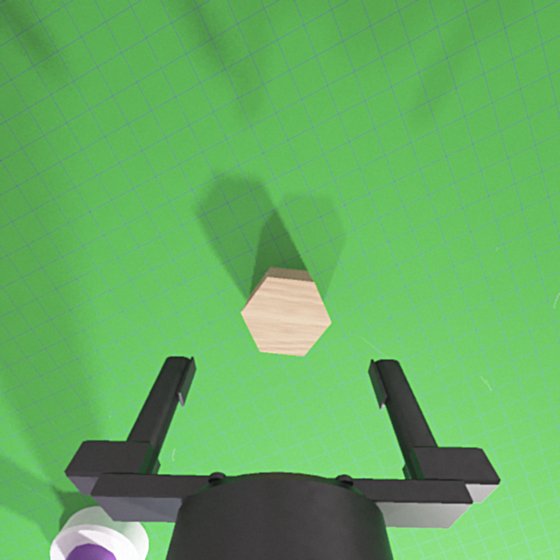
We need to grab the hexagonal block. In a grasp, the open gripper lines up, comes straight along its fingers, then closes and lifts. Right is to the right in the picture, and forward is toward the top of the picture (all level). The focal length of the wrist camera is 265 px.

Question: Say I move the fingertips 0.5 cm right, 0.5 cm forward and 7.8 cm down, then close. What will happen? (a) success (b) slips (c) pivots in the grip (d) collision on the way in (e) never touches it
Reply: a

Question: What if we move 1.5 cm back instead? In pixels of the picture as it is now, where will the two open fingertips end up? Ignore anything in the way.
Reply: (196, 390) and (366, 392)

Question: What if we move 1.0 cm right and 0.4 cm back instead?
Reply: (216, 370) and (389, 372)

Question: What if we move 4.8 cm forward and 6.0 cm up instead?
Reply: (99, 308) and (464, 313)

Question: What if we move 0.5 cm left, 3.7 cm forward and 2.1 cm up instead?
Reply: (158, 302) and (380, 305)

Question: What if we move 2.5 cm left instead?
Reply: (146, 361) and (318, 364)

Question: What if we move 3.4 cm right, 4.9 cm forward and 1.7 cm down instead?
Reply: (265, 259) and (431, 261)

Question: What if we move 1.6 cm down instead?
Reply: (205, 348) and (360, 350)
